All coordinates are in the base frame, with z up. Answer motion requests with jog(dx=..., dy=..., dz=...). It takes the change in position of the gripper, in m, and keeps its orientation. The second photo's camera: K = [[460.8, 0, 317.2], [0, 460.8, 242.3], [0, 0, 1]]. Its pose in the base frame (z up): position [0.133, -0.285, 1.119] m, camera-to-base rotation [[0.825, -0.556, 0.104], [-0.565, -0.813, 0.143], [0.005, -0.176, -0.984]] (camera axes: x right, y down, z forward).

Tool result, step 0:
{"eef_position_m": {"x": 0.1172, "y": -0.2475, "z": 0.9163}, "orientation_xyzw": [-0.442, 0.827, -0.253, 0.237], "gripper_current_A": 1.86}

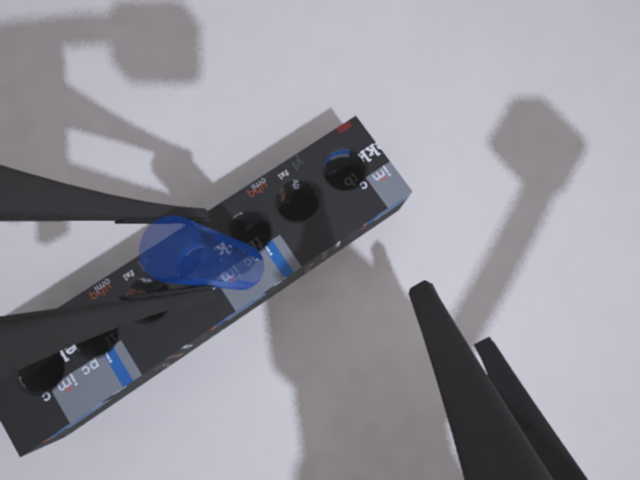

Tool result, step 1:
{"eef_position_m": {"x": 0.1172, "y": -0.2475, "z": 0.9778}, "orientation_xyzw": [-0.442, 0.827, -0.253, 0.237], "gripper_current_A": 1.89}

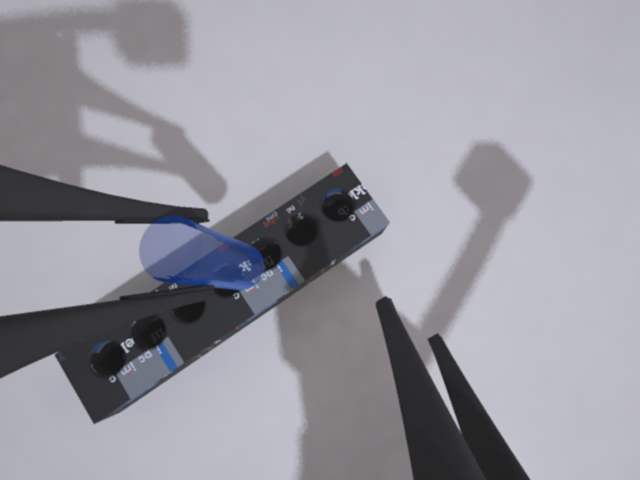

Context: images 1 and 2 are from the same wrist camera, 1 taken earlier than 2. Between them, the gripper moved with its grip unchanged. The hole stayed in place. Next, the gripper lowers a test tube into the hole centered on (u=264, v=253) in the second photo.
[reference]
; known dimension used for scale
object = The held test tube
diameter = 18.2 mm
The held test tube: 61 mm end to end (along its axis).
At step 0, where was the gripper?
{"x": 0.1172, "y": -0.2475, "z": 0.9163}

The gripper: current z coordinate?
0.9778

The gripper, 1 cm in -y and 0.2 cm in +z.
jog(dx=0.0000, dy=-0.0100, dz=0.0020)

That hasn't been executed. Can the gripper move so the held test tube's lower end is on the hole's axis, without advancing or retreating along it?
jog(dx=0.0095, dy=0.0136, dz=0.0000)
